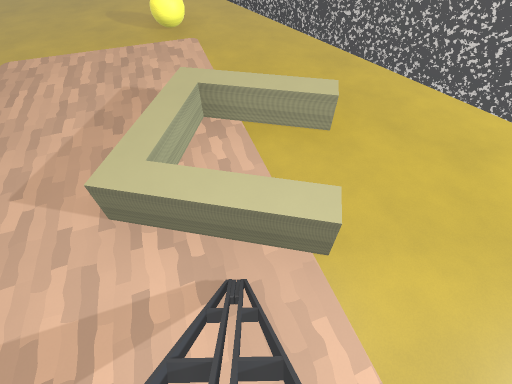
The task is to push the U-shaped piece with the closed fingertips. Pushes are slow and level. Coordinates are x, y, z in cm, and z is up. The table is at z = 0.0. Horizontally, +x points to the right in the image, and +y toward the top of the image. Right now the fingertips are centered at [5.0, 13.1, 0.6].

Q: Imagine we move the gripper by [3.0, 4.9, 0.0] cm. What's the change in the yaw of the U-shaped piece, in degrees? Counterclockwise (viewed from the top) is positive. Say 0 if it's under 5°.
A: 12
